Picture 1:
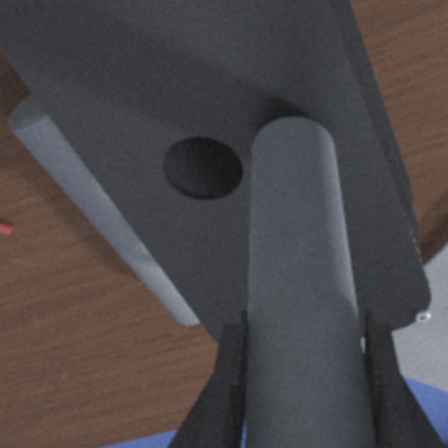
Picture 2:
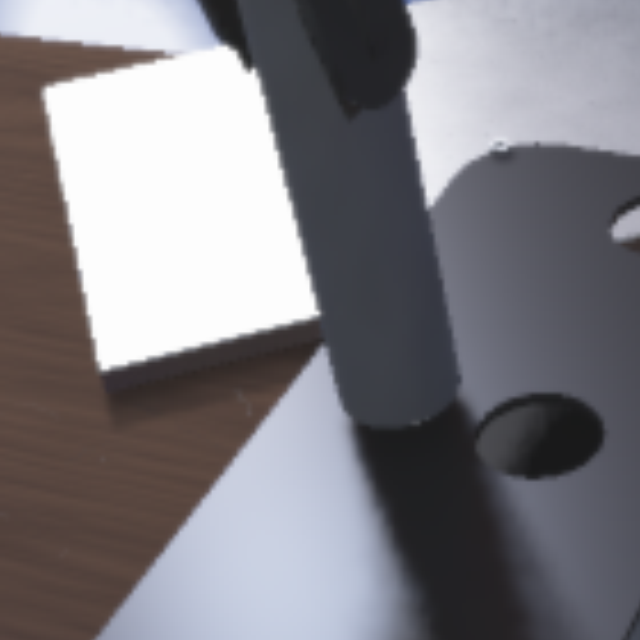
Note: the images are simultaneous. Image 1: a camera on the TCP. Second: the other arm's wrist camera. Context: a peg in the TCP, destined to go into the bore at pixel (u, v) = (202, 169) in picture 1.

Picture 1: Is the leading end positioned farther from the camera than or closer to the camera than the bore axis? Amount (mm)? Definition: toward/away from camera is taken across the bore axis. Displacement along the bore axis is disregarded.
12.0 mm closer
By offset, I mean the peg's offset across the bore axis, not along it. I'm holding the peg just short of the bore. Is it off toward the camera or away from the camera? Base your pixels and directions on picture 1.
It's off toward the camera.
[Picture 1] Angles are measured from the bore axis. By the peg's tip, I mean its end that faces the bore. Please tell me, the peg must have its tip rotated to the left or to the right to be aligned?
To the right.
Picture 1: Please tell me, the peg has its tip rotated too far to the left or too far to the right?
Too far to the left.
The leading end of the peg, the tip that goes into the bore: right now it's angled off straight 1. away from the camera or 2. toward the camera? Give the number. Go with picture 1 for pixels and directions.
1
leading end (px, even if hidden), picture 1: (293, 148)
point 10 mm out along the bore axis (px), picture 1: (198, 193)
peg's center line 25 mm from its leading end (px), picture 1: (296, 209)
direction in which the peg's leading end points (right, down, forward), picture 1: [-0.05, -0.65, 0.76]
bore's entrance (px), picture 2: (539, 434)
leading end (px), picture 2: (401, 395)
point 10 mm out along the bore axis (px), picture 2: (535, 389)
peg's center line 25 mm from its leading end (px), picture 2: (375, 278)
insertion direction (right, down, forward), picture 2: [0.11, 0.72, 0.68]
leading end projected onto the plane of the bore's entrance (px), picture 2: (402, 402)
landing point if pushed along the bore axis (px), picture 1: (293, 144)
